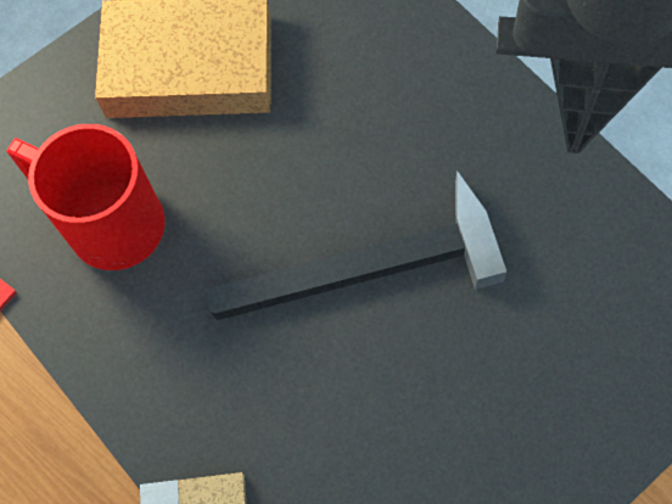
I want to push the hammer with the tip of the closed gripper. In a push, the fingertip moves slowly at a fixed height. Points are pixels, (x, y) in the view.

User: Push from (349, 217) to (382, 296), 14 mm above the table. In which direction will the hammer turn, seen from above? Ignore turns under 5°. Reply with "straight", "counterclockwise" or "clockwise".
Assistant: counterclockwise
